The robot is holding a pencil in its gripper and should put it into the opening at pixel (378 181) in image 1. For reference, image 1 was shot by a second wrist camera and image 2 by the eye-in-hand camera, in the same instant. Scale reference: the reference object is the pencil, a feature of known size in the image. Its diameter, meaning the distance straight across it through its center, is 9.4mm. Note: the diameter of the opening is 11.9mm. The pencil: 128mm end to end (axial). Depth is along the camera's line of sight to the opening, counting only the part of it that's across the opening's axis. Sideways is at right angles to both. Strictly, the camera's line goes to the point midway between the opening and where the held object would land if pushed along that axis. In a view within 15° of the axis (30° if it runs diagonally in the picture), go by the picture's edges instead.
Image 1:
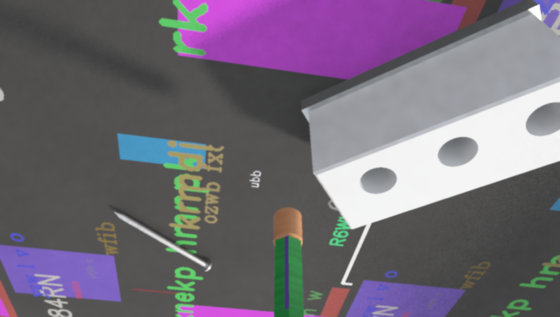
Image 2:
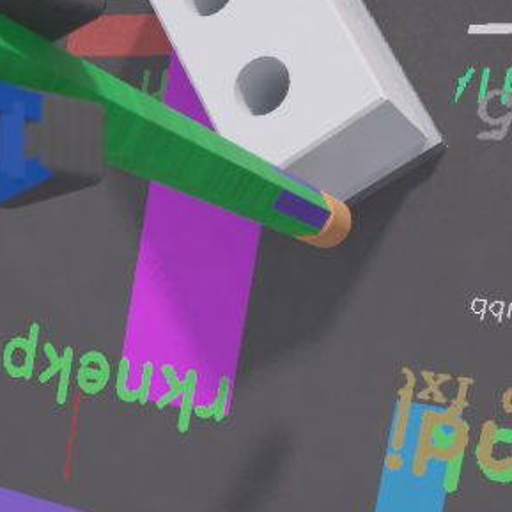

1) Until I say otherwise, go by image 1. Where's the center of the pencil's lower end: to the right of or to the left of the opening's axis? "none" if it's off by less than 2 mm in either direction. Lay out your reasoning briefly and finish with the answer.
Leading end at (287, 214), opening at (378, 181)
Gap along the axis ≈ 1.3 mm
Pushed straight in, it lands at (287, 211)
Its miss has a component of 93.6 px to the left
Scale that way ≈ 3.04 px/mm
Offset = 93.6 / 3.04 = 30.8 mm
Answer: Left

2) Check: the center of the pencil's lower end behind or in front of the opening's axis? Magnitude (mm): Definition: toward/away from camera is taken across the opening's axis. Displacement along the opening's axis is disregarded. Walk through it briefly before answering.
Image 1: leading end at (287, 214), opening at (378, 181)
Image 2: leading end at (328, 223), opening at (261, 86)
Let g be the gap along the axis, d the offset away from image 1's camera, and s the offset to the right in image 1
s ≈ -30.7 mm
In image 1 it looks 4.5 mm out along the axis: 0.71 g + 0.7 d + 0.11 s = 4.5
In image 2 it looks -25.8 mm out along the axis: 0.45 g - 0.59 d + 0.66 s = -25.8
Solving: g = 1.1 mm, d = 10.2 mm
Answer: Behind, 10.2 mm
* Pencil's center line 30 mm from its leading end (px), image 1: (288, 293)
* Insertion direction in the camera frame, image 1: [0.01, -0.65, 0.76]
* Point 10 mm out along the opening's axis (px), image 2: (242, 72)
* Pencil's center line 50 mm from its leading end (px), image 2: (223, 174)
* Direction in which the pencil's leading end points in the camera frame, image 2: [0.55, -0.01, 0.83]
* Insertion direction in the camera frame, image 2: [0.55, -0.01, 0.83]
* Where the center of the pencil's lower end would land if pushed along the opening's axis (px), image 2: (330, 224)

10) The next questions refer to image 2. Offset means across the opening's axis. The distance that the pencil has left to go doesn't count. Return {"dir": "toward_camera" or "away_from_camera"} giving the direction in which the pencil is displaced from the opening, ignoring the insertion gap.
{"dir": "toward_camera"}

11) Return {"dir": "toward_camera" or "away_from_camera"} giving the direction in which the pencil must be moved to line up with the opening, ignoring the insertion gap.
{"dir": "away_from_camera"}

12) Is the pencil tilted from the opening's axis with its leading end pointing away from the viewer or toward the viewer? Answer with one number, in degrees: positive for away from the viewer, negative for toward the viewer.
0

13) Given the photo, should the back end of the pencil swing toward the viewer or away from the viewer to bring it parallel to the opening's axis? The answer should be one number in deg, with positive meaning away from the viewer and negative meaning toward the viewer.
0
